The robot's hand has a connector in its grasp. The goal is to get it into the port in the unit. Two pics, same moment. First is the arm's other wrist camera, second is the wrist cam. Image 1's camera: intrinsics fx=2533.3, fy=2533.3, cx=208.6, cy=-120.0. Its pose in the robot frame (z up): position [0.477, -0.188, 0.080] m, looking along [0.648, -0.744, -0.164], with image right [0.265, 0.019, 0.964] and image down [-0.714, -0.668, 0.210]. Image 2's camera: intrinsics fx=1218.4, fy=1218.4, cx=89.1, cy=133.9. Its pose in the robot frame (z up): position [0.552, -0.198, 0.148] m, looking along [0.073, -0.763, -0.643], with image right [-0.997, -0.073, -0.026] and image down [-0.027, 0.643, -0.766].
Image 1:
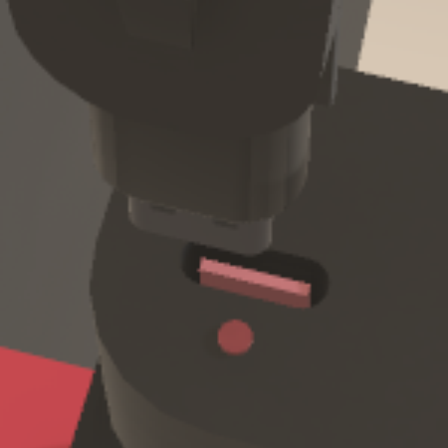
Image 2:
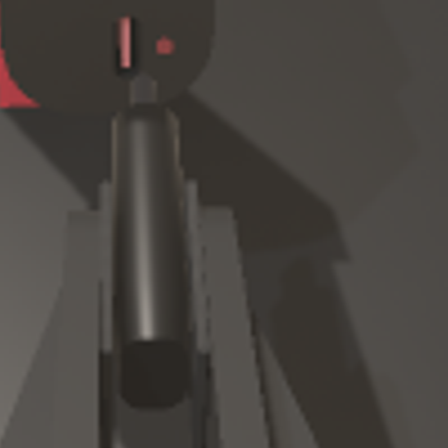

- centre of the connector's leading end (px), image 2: (142,101)
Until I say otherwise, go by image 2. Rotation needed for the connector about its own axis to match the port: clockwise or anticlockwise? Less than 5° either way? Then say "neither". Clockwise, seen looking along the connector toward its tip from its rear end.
neither
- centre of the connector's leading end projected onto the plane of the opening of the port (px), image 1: (203,276)
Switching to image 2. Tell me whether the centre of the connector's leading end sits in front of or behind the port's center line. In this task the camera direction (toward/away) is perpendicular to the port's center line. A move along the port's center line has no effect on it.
behind
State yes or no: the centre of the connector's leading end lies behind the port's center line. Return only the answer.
yes
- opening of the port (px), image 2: (127,48)
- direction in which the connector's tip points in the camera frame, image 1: [0.00, 0.62, 0.78]
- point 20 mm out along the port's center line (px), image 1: (251,113)
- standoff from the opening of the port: 7 mm
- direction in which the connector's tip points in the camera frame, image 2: [0.01, -0.64, 0.76]
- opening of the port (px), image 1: (254,271)
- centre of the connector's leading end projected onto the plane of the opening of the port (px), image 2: (136,66)
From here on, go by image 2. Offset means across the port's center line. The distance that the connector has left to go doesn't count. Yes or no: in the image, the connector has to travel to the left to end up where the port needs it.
Yes
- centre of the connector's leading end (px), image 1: (200,226)
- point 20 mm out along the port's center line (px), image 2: (148,158)
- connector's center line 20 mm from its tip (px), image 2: (147,223)
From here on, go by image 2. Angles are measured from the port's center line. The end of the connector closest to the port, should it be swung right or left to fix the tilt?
It should be swung left.
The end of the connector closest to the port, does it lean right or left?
It leans right.
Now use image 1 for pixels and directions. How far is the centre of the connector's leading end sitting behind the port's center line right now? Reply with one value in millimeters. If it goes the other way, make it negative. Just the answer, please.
0
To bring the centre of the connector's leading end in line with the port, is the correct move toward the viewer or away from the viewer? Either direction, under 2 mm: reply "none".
none
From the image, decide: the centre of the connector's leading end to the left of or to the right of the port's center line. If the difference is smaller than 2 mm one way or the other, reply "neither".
left
